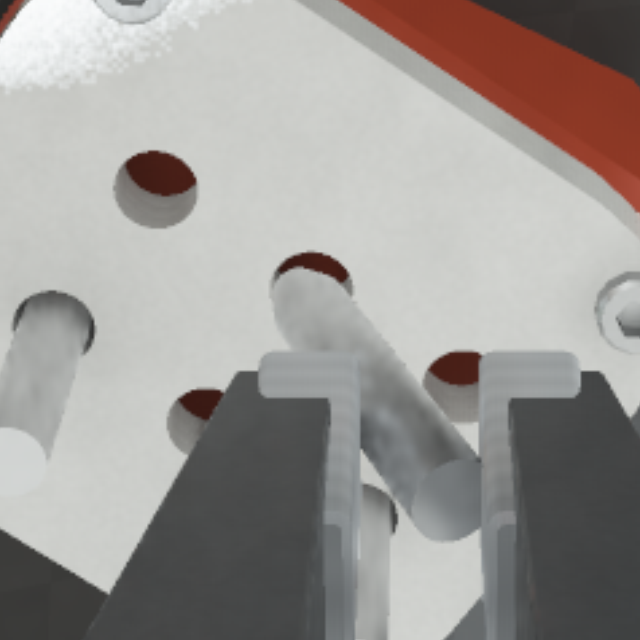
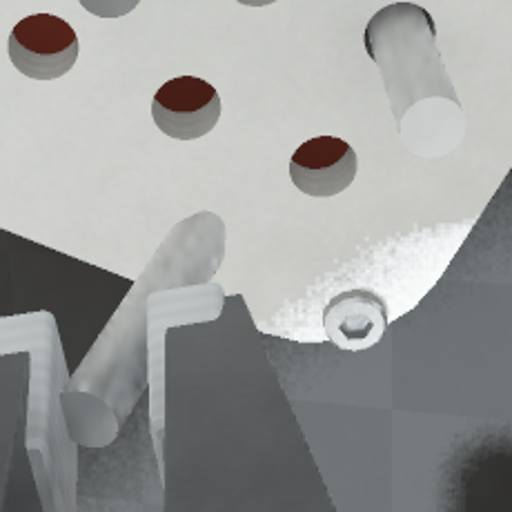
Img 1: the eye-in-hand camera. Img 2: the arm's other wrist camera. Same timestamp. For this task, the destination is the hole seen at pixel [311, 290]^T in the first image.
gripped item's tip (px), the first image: (295, 289)
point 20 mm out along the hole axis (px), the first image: (297, 425)
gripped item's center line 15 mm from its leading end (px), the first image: (369, 388)
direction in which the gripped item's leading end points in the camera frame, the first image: [-0.36, -0.26, 0.90]
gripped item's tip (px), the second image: (207, 226)
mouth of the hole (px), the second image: (186, 108)
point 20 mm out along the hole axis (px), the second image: (194, 209)
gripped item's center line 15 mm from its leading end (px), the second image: (149, 319)
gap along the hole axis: 12.0 mm
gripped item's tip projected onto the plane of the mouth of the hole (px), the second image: (202, 166)
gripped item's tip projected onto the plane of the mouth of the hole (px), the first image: (304, 216)
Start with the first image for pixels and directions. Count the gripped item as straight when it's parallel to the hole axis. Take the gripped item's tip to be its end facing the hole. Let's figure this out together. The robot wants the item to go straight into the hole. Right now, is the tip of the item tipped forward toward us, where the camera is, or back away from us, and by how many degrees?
Back away from us, 3 degrees.
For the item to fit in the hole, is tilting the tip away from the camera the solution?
No
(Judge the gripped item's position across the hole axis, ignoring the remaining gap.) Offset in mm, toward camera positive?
6.1 mm
